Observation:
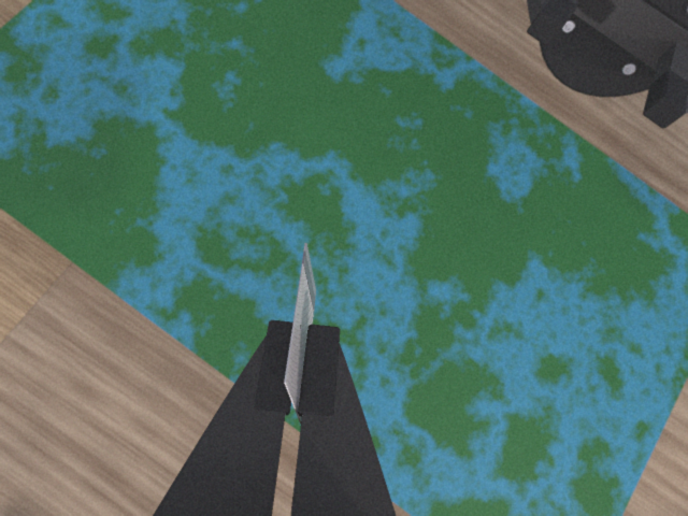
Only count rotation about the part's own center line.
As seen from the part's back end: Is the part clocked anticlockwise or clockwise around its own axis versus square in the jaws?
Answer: Anticlockwise
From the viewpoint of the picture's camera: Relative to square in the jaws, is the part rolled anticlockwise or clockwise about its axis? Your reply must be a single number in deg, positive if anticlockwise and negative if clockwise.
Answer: 13
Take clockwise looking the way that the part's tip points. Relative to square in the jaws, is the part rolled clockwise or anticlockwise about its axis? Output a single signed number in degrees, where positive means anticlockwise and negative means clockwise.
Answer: 13
